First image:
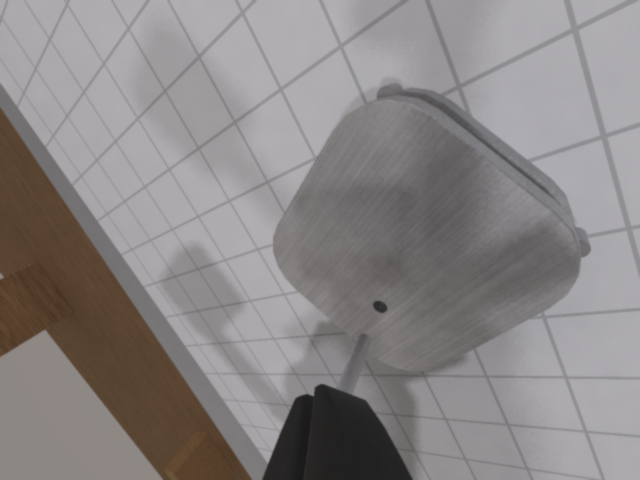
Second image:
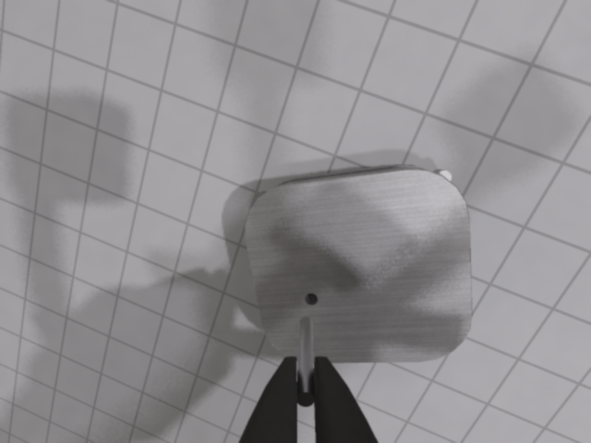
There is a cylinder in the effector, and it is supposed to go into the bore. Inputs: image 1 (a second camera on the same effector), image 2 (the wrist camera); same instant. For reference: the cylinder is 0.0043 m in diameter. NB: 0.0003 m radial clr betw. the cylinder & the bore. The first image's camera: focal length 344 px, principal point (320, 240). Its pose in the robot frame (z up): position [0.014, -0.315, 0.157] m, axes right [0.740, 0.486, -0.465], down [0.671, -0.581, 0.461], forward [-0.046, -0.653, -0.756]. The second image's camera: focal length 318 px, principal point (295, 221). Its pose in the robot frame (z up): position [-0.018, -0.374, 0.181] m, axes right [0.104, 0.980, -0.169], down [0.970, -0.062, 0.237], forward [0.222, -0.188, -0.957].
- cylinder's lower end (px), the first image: (364, 339)
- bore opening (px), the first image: (380, 306)
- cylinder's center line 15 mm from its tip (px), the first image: (350, 376)
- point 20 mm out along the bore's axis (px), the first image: (356, 349)
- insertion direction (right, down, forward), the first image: [0.46, -0.46, 0.76]
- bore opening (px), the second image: (311, 299)
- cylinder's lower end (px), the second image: (305, 322)
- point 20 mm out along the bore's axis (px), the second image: (303, 328)
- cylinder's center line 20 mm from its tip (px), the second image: (305, 364)
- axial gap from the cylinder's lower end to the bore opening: 15.1 mm
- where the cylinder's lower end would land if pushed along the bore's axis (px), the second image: (311, 301)
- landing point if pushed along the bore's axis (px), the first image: (381, 308)
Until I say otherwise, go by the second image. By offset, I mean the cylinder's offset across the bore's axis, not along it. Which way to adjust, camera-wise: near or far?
Near.
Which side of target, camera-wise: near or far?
Far.
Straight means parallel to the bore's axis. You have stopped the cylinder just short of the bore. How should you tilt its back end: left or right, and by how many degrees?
Left, 8°
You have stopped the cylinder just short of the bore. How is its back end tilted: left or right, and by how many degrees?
Right, 8°
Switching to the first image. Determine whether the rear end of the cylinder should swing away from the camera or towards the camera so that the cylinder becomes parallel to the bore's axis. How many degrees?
7° away
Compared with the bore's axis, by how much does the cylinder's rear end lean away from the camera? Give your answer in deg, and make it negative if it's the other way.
-7
